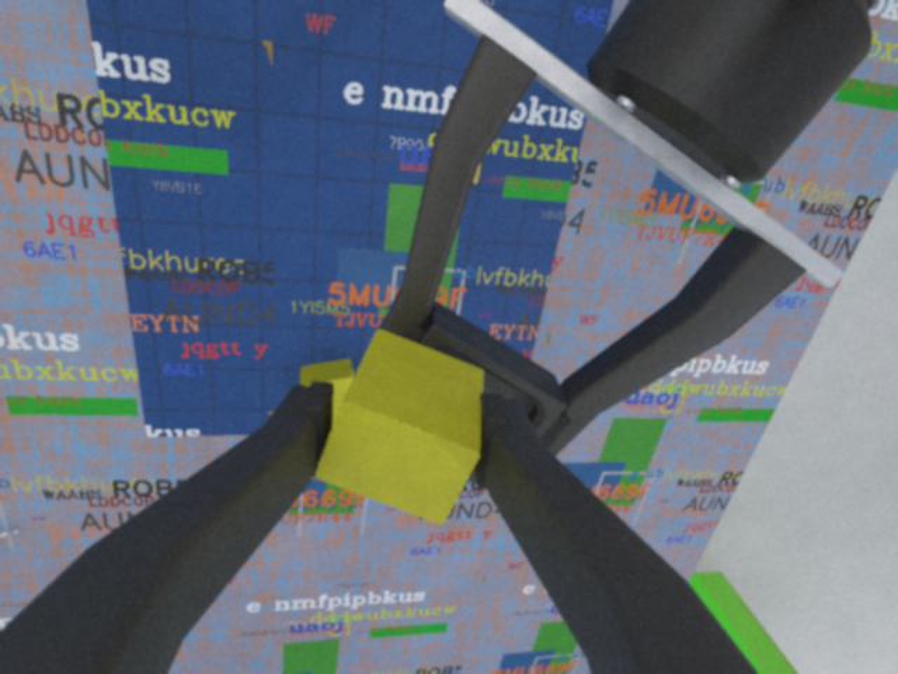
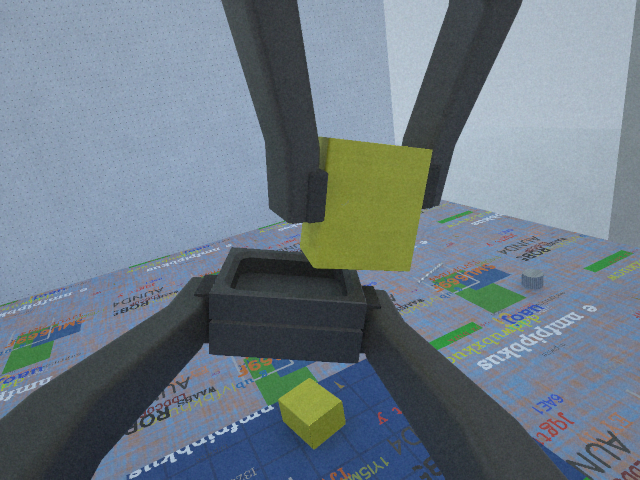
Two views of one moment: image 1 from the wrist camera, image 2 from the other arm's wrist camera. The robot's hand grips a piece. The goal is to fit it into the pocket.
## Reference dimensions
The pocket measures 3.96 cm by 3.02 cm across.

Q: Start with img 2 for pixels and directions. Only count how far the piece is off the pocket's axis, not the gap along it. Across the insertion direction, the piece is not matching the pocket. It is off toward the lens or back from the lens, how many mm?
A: Toward the lens, 3.8 mm.
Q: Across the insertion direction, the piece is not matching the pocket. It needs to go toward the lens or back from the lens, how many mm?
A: Back from the lens, 3.8 mm.
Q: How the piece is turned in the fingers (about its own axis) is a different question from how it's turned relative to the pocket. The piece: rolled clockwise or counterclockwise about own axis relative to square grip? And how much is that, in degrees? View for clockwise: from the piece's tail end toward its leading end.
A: 16.4 degrees clockwise
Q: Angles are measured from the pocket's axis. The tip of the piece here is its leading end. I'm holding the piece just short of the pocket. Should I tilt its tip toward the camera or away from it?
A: Away from the camera.
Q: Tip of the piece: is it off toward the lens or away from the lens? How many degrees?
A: Toward the lens, 5.0°
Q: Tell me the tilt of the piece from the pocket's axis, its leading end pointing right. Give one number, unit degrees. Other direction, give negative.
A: -1.3
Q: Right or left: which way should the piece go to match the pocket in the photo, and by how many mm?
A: Left, 21.0 mm
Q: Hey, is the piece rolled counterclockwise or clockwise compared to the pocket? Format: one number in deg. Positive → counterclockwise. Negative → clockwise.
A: 11.2
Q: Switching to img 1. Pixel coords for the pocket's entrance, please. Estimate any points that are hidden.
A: [465, 415]
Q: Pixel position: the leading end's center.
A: [417, 382]
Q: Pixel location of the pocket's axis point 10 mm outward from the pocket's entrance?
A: [466, 431]
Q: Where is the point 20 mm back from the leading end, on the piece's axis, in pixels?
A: [407, 420]
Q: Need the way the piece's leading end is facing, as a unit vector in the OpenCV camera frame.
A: [0.10, -0.42, 0.90]
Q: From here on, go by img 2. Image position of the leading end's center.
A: [352, 258]
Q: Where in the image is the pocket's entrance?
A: [290, 271]
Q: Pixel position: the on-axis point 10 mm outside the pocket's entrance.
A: [292, 245]
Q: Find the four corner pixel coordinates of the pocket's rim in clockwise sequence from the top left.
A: [241, 252], [341, 259], [349, 294], [228, 286]
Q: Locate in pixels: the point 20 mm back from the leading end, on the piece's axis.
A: [360, 200]
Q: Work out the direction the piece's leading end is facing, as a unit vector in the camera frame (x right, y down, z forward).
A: [-0.11, 0.96, 0.26]
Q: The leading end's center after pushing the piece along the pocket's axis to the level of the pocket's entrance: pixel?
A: [349, 282]
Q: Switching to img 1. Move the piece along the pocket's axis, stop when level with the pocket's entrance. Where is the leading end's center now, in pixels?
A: [418, 369]
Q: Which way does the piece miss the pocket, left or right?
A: left
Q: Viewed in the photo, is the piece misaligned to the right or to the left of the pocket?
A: Left
